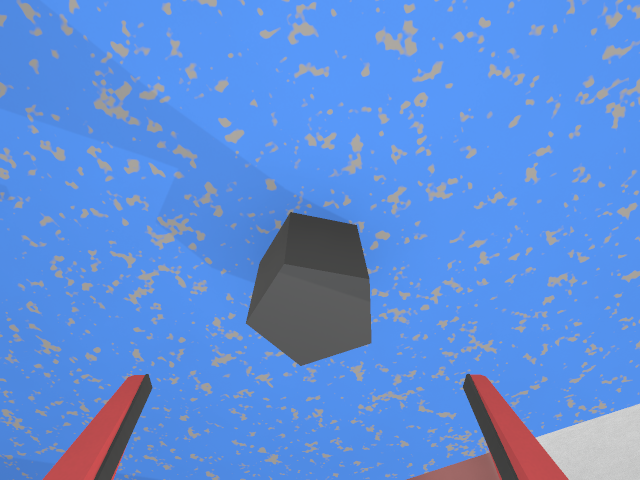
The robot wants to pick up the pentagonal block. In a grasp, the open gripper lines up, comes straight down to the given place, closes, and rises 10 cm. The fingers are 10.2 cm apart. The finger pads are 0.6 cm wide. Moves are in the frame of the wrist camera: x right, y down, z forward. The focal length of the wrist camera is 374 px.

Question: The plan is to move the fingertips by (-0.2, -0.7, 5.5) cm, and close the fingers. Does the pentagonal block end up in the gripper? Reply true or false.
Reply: false

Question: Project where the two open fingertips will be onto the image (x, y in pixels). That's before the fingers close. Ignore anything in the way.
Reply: (199, 321) and (414, 322)

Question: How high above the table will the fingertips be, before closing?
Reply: 1.8 cm

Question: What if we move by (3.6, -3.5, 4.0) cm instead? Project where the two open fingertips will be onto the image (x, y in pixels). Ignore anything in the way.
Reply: (277, 263) and (511, 264)

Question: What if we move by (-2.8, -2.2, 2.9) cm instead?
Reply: (114, 299) and (368, 300)

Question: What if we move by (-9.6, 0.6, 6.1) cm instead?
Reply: (8, 346) and (220, 346)
